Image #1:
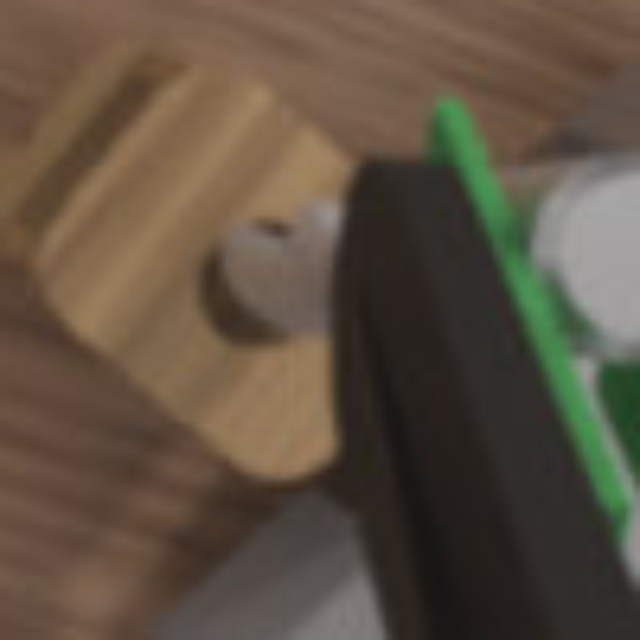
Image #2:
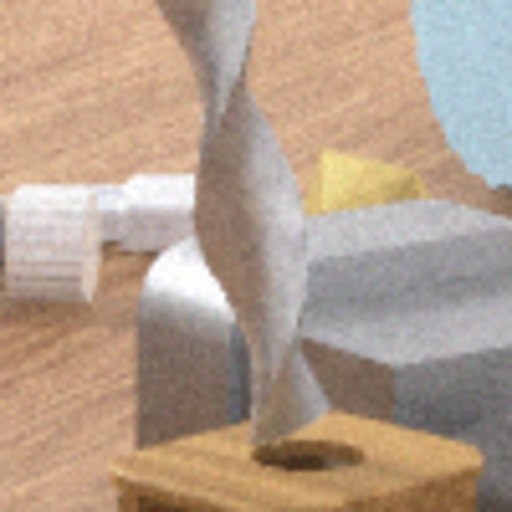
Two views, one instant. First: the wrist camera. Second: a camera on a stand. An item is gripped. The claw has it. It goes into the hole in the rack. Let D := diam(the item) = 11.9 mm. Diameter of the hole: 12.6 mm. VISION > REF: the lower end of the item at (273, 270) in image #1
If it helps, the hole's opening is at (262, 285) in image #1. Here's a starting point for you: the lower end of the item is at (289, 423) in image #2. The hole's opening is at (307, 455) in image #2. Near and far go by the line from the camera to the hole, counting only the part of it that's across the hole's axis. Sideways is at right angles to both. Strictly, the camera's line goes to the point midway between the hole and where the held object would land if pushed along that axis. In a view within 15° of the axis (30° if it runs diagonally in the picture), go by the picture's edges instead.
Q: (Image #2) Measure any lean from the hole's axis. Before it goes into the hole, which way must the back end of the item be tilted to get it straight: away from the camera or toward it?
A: The back end must be tilted 6° away from the camera.

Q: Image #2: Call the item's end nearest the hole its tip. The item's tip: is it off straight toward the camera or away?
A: Away, by 6°.

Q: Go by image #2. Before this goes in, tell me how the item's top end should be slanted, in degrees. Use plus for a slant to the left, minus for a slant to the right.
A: -11°

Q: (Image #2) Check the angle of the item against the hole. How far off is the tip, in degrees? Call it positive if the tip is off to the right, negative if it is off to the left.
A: +11°

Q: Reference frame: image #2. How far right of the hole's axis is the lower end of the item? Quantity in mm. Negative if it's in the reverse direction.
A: -2

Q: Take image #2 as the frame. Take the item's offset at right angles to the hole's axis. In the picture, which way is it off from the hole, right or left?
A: left
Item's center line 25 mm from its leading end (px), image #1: (332, 268)
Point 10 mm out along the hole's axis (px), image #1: (296, 306)
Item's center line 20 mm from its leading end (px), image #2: (254, 249)
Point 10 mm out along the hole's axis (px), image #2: (309, 365)
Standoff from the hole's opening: 3 mm
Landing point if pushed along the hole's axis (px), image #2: (288, 455)
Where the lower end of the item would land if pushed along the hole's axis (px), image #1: (262, 263)
